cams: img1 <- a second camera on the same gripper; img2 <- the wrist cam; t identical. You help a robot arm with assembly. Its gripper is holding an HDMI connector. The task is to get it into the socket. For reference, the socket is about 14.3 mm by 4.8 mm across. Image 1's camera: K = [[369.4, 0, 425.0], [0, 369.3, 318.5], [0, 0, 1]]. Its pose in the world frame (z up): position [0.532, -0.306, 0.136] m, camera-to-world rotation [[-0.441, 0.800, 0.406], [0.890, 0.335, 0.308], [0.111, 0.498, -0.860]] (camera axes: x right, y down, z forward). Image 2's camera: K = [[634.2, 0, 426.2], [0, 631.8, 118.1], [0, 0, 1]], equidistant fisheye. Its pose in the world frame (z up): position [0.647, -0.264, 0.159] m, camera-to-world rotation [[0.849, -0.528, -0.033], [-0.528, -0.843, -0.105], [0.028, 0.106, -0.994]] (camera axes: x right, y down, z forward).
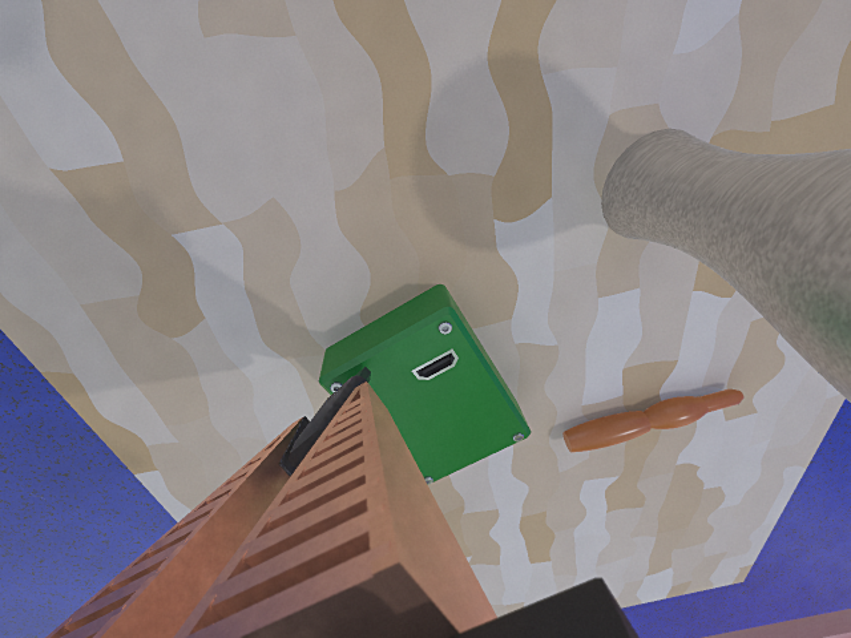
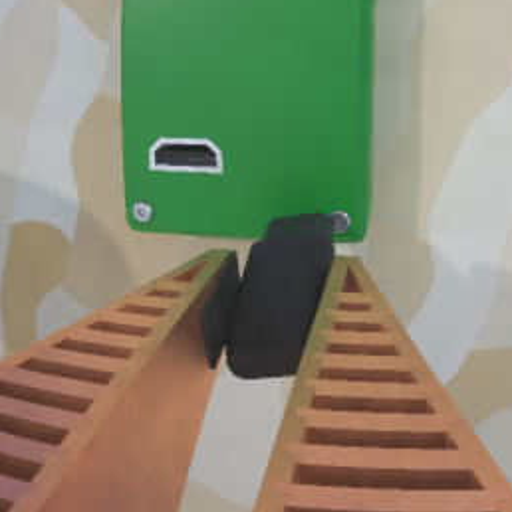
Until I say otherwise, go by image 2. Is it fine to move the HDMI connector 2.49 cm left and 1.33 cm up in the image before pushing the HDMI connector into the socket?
No. Swing the HDMI connector's rear end 19° up in the image, pivoting on its tip. Roll it 12° clockwise, as seen from its rear end. Then make that move, and push it straight in.
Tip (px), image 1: (355, 383)
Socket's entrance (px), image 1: (436, 366)
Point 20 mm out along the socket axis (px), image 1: (445, 406)
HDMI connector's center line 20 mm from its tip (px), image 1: (337, 412)
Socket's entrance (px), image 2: (184, 155)
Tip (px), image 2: (298, 223)
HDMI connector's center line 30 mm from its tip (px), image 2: (276, 326)
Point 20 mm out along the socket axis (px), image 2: (148, 172)
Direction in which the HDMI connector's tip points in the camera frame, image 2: [-0.04, -0.43, 0.90]
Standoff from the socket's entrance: 0.39 cm
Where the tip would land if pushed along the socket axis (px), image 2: (301, 218)
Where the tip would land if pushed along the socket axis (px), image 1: (356, 376)
